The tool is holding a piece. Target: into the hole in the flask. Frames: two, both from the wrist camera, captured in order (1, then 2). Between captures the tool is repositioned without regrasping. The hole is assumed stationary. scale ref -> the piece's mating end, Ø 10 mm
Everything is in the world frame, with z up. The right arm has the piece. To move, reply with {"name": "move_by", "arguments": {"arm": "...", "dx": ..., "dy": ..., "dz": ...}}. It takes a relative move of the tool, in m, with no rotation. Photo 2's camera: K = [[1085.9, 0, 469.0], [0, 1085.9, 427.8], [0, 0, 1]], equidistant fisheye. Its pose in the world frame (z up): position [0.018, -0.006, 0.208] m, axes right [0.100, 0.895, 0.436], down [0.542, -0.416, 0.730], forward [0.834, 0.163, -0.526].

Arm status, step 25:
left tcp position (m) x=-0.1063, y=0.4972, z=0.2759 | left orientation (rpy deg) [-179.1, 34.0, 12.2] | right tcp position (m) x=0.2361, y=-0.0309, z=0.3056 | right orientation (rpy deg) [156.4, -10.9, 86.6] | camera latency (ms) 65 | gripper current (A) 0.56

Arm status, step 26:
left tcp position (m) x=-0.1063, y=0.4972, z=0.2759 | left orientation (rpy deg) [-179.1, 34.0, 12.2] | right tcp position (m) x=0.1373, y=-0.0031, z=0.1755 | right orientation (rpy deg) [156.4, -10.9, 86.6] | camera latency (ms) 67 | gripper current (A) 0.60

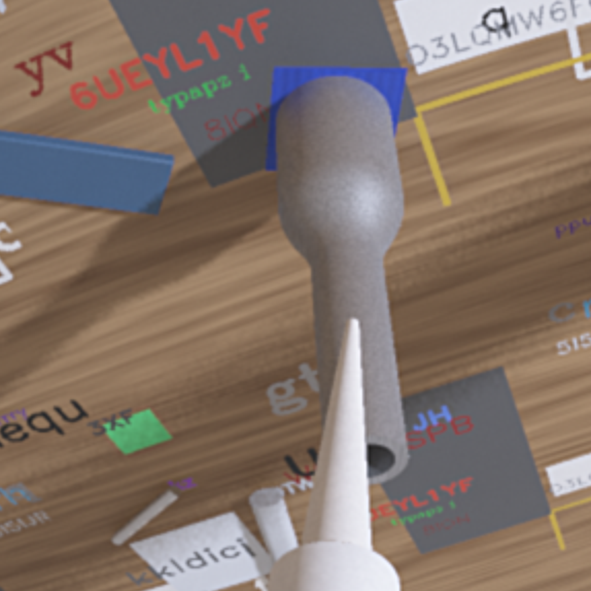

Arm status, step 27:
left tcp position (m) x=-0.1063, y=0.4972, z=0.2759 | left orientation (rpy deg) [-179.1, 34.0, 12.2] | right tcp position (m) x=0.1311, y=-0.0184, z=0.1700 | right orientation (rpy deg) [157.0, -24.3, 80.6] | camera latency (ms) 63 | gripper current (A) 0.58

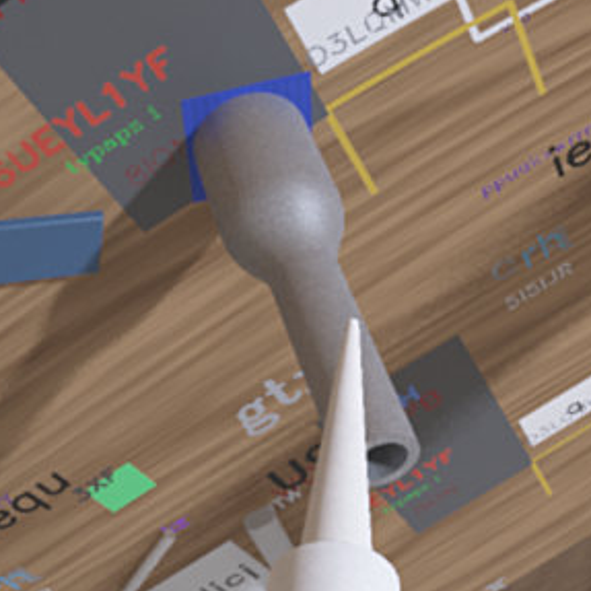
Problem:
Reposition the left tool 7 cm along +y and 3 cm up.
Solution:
{"name": "move_by", "arguments": {"arm": "left", "dx": 0.0000, "dy": 0.0700, "dz": 0.0300}}
